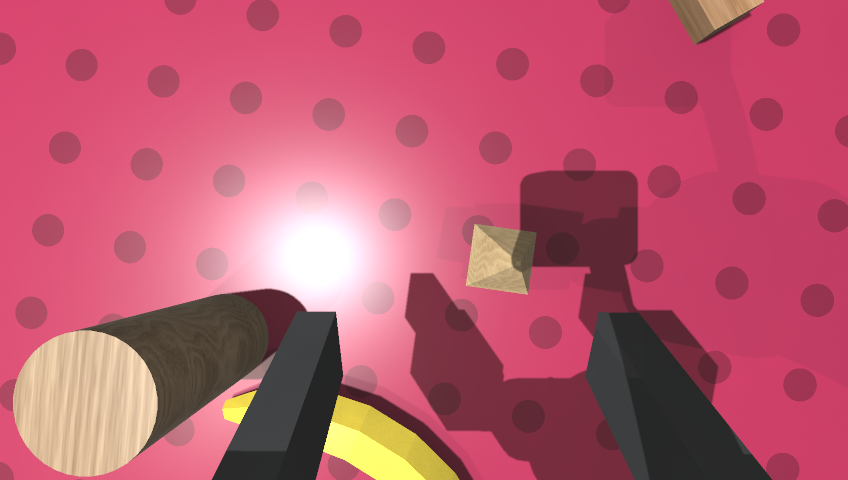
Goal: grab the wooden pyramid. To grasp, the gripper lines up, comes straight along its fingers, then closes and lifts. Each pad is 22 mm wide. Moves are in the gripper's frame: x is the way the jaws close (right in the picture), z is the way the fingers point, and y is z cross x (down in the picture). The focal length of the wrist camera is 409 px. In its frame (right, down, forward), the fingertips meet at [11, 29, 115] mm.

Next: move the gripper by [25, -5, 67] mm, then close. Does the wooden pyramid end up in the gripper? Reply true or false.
true

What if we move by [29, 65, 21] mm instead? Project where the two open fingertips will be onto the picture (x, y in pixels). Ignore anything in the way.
[438, 438] and [617, 439]

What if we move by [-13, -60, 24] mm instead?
[289, 108] and [545, 107]

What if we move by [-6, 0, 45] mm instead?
[348, 265] and [532, 265]

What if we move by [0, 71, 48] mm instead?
[374, 397] and [527, 398]

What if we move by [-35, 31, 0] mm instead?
[237, 418] and [460, 420]

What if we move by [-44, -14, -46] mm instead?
[18, 452] and [438, 455]

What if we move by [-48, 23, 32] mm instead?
[235, 334] and [420, 335]
